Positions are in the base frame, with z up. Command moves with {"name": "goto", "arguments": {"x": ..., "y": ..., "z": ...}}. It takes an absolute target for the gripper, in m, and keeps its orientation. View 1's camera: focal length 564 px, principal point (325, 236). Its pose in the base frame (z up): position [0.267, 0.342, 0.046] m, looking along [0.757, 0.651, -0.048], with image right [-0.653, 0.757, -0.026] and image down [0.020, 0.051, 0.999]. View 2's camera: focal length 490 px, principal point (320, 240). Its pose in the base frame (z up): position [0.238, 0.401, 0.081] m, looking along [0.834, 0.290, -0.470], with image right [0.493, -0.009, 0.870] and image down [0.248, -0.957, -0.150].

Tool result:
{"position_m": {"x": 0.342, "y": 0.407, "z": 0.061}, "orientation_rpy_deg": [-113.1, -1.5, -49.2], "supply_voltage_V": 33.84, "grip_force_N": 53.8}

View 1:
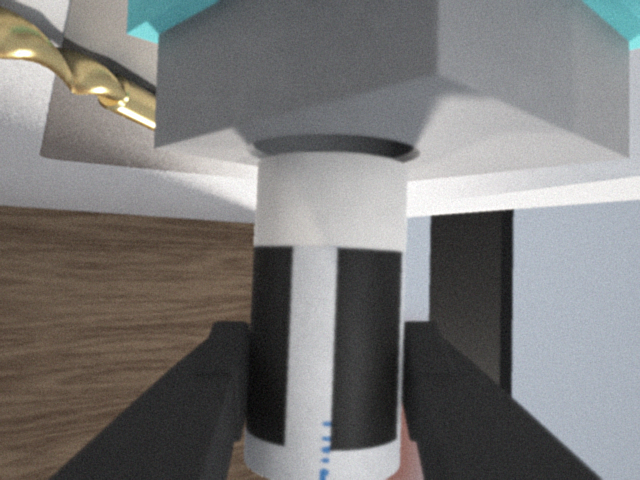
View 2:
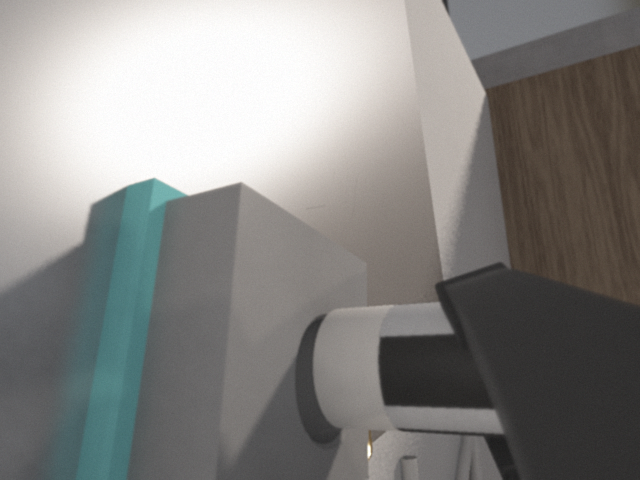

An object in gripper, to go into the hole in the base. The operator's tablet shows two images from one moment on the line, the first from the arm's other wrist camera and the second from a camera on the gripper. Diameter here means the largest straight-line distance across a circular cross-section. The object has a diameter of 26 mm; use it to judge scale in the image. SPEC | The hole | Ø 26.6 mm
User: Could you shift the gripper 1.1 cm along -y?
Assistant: {"name": "goto", "arguments": {"x": 0.342, "y": 0.396, "z": 0.061}}

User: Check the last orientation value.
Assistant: [-113.1, -1.5, -49.2]
